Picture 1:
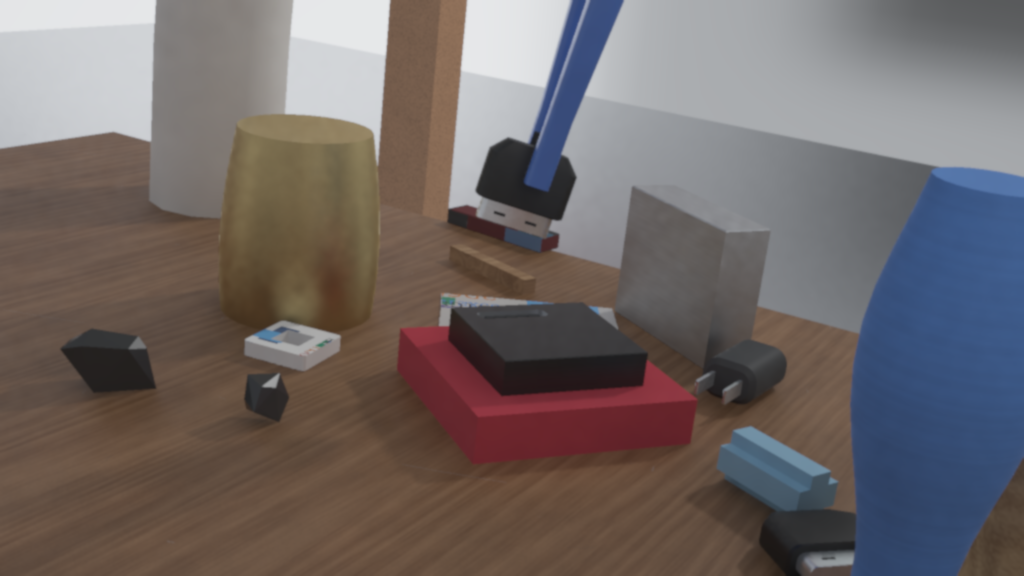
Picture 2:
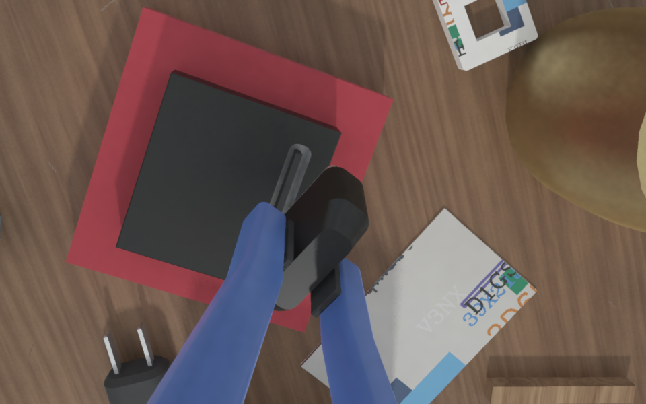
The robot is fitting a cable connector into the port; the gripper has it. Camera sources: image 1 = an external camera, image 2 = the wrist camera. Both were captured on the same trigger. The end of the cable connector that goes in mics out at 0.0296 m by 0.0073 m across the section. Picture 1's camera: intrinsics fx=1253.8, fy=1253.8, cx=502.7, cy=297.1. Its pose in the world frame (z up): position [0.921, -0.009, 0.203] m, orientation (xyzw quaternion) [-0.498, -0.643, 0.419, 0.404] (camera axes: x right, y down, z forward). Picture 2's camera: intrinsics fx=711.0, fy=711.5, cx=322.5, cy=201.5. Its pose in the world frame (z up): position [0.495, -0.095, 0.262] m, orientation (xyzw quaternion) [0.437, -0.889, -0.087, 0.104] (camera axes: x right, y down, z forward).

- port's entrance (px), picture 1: (512,314)
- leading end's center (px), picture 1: (510,226)
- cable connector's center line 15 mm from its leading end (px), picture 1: (523,191)
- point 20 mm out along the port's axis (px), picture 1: (518,267)
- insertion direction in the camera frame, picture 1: [-0.10, 0.94, 0.32]
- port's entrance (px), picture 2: (287,187)
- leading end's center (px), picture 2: (307,206)
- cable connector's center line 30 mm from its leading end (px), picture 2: (308,263)
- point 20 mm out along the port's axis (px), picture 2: (291,202)
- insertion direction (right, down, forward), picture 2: [-0.11, -0.24, 0.96]
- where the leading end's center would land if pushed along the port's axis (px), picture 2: (297,178)
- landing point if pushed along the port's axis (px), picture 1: (501,312)
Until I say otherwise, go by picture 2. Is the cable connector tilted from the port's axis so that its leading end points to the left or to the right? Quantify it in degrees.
right, 4.8°
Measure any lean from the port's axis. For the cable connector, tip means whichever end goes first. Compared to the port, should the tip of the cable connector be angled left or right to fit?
Left.
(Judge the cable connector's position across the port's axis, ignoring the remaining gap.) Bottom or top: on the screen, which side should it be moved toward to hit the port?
bottom
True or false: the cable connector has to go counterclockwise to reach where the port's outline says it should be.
True.
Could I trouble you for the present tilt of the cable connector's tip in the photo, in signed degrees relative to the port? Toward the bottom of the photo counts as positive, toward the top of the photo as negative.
-13.1°
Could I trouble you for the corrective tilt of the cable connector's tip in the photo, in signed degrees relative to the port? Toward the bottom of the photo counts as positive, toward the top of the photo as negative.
+13.1°
